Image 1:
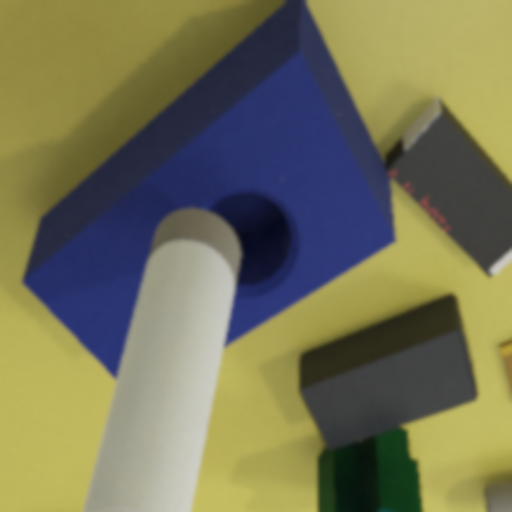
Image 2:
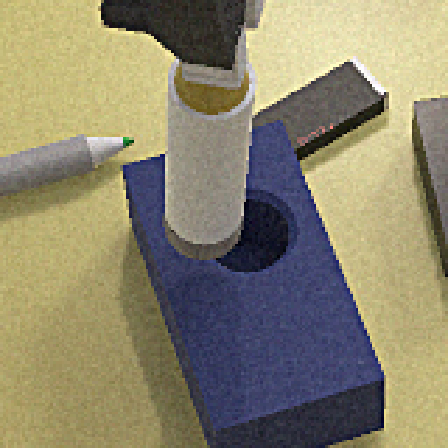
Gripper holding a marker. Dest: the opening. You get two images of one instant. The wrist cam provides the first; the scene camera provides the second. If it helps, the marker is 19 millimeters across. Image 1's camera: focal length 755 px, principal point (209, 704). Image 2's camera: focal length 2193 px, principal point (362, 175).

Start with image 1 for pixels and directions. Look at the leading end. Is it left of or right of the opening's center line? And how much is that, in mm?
10.5 mm left
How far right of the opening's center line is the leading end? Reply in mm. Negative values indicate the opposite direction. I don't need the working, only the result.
-10.5
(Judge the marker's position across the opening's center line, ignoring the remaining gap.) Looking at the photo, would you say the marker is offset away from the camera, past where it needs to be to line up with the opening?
No
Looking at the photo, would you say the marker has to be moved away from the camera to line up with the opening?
Yes
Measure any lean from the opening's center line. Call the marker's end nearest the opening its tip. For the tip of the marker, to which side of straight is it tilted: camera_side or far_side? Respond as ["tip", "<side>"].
["tip", "camera_side"]
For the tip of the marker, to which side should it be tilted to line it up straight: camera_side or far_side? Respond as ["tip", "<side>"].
["tip", "far_side"]
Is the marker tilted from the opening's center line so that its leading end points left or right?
right
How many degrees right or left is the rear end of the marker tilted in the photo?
4.8° left.
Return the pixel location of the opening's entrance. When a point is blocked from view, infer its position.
(244, 246)
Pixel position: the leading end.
(197, 248)
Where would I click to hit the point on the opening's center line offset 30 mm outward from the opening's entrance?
(239, 328)
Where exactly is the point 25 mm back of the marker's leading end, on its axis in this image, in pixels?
(178, 332)
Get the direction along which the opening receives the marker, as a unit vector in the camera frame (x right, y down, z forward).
[0.06, -0.88, 0.48]
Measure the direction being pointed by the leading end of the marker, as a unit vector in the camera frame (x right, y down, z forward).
[0.15, -0.92, 0.37]
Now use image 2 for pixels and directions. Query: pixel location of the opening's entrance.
(246, 231)
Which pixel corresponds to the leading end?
(203, 226)
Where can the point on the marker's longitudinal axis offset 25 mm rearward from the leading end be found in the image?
(205, 182)
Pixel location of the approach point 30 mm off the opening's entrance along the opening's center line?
(243, 167)
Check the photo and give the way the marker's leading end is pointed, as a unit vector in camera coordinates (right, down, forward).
[-0.09, 0.43, 0.90]
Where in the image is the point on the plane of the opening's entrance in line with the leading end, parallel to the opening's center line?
(205, 255)
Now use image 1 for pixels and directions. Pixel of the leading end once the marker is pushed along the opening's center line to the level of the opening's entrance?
(202, 211)
